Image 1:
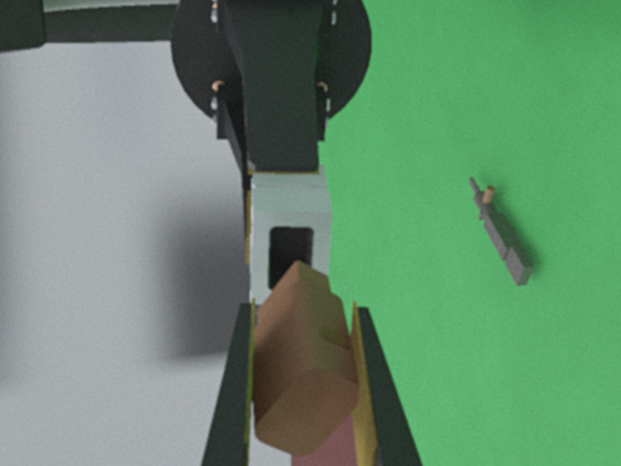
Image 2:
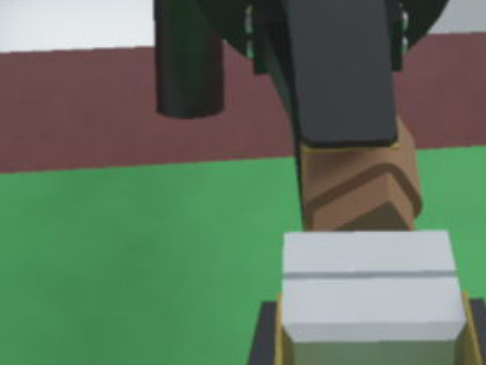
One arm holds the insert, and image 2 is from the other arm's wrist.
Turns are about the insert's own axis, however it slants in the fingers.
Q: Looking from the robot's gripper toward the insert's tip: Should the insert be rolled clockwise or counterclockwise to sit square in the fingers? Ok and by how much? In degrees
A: Counterclockwise, 32 deg

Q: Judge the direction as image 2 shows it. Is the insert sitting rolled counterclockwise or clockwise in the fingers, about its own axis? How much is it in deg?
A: Counterclockwise, 32 deg

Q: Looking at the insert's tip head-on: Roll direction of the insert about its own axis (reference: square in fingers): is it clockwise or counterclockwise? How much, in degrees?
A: Counterclockwise, 32 deg

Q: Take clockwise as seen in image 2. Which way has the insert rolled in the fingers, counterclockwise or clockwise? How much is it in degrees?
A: Counterclockwise, 32 deg
